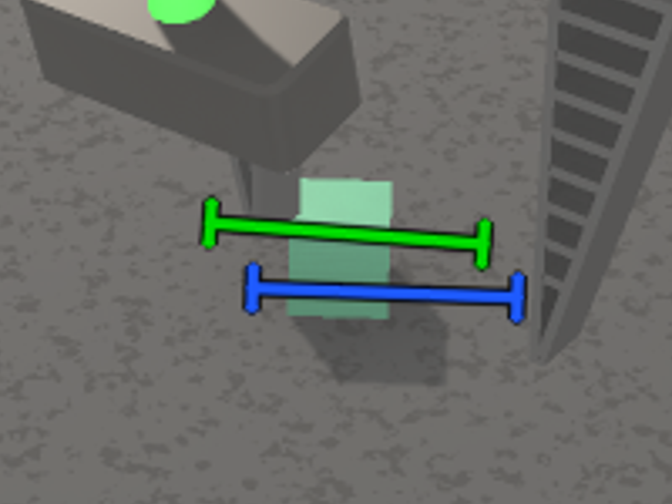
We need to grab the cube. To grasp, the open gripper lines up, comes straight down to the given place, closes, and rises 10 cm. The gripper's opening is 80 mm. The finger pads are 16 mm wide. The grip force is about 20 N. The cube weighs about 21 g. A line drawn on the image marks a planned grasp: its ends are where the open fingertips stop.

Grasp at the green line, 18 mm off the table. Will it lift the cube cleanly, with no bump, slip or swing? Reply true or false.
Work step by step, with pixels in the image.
Open fingertips: (210, 222) and (483, 244)
Way in: clear.
The fingers overlap it by 11 mm from their tips.
Width at the pads: 29 mm
Once gripped, the pads press on it head-on.
Weight: about 21 g
Center of mass: (340, 248), 2 mm horizontally from the middle of where it's gripped
The pads can hold that.
Answer: true
